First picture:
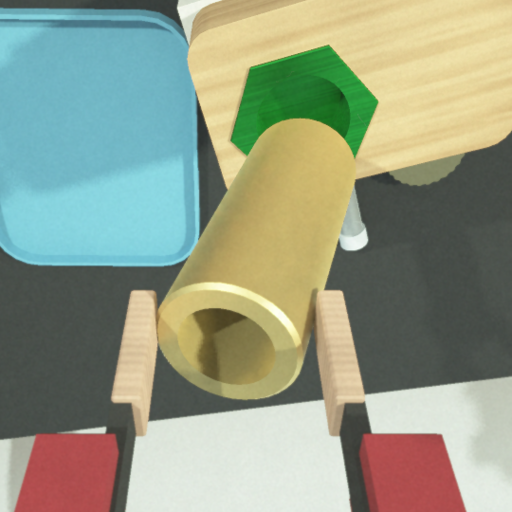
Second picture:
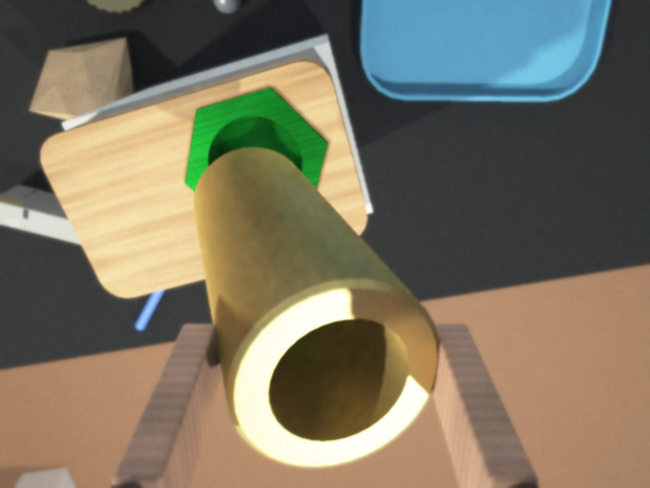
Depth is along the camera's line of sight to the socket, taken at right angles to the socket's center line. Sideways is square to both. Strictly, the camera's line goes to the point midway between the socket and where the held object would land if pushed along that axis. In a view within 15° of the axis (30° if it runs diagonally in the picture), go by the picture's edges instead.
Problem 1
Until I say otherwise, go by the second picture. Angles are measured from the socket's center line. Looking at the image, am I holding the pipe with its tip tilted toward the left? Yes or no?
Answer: Yes
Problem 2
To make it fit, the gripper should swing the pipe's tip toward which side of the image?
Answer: Right
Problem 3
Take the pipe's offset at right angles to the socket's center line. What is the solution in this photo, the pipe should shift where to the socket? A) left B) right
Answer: A
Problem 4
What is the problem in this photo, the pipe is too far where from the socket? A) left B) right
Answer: B
